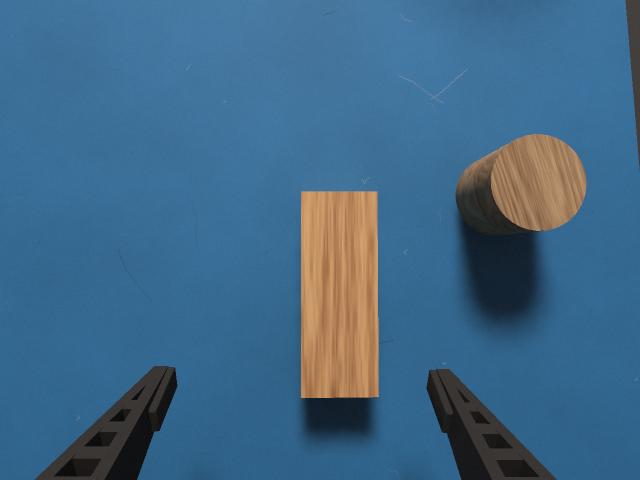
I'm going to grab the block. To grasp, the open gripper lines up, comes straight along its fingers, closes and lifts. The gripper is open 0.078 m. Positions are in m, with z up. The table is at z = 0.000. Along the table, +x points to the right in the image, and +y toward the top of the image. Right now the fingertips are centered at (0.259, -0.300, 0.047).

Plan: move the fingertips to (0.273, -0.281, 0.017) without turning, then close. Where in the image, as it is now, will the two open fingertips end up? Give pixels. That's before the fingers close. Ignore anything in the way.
(237, 303) and (439, 306)

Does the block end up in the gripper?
Yes.

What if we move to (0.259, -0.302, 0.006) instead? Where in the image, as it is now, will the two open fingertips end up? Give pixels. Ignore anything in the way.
(207, 351) and (398, 353)

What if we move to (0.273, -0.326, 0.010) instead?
(239, 415) and (435, 416)
